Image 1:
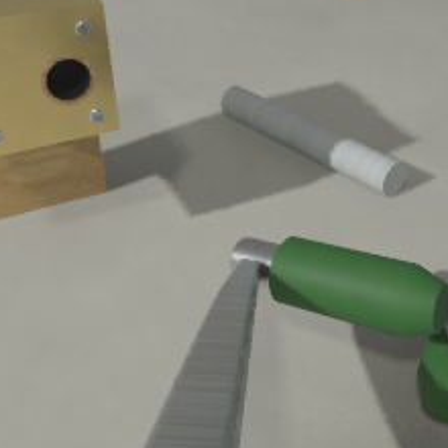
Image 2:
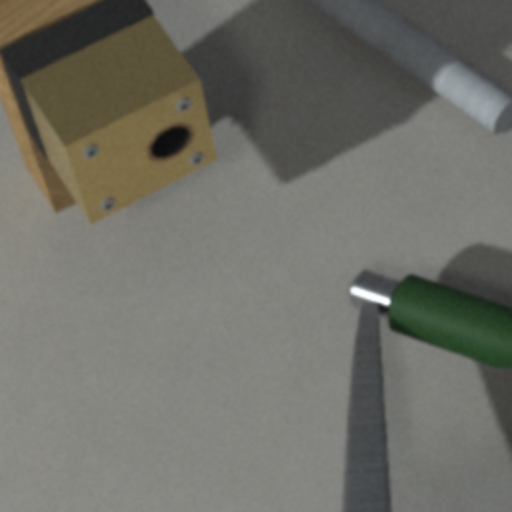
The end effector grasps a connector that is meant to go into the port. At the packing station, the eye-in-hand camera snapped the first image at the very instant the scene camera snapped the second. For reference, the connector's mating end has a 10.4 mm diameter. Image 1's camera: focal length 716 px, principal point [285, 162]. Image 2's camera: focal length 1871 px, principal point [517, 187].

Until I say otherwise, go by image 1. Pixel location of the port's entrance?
[68, 80]

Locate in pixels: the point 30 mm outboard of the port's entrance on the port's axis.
[100, 130]

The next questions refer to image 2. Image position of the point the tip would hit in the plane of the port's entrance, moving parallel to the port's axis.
[273, 173]

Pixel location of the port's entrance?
[170, 142]

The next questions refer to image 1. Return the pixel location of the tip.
[238, 257]

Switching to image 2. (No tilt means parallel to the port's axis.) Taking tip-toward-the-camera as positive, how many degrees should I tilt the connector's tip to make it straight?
2 degrees

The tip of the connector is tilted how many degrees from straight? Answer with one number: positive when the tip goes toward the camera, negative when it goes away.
-2°

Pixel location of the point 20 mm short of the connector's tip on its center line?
[423, 310]

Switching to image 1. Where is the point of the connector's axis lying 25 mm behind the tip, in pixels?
[329, 280]

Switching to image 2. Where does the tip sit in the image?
[355, 286]

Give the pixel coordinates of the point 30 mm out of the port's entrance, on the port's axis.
[229, 227]

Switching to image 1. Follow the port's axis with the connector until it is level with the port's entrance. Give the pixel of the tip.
[178, 175]

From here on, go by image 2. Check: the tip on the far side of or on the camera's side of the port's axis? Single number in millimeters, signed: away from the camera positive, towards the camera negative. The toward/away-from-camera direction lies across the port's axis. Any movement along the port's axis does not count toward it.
39.5

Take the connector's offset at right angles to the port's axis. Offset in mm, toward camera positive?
-39.5 mm

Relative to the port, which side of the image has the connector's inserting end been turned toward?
Left

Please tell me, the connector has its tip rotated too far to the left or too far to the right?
Too far to the left.

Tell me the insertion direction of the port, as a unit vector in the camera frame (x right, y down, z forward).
[-0.56, -0.70, 0.45]

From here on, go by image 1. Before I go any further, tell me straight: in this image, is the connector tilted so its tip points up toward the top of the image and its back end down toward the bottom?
No

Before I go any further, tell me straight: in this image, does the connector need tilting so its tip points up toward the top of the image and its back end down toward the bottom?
Yes

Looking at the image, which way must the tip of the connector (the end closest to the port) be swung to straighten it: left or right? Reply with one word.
right

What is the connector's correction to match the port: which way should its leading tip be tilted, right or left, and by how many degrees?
Right, 30 degrees
